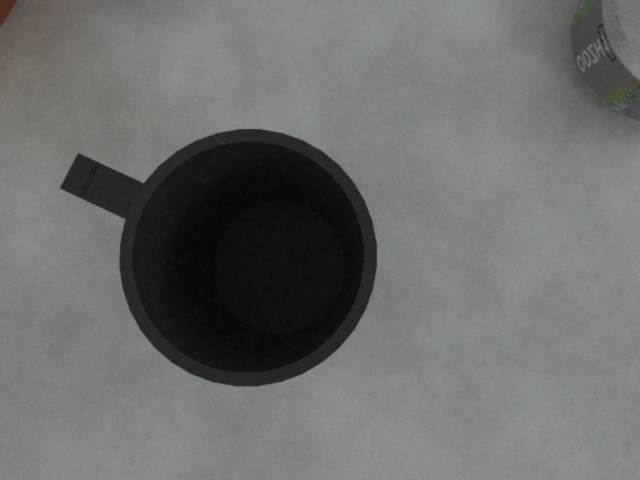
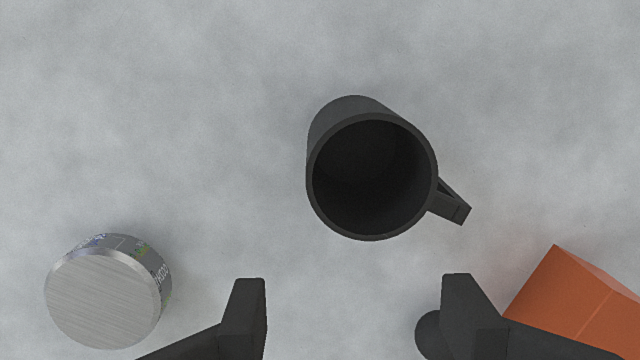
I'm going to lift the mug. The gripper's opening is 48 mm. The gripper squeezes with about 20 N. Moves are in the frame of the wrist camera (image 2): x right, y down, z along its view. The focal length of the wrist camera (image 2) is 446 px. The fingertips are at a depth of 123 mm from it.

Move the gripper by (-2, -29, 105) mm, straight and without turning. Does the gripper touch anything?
No.

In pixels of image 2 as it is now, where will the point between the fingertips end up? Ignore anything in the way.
(334, 189)

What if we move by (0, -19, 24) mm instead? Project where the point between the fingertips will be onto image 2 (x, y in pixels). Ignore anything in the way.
(347, 226)

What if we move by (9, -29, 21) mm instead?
(377, 193)
